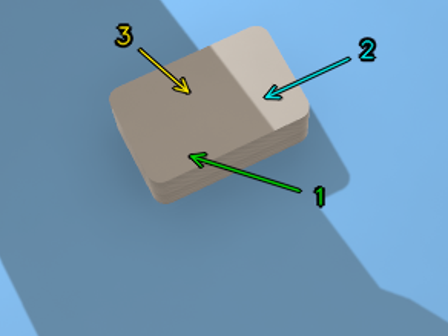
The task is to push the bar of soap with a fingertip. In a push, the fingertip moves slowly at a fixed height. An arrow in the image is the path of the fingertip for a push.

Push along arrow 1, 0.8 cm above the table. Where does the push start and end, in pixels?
From (299, 190) to (191, 156)

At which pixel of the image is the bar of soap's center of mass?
(210, 115)

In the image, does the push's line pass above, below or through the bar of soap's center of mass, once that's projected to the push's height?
Below it

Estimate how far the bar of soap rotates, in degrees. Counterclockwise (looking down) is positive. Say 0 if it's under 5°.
-27
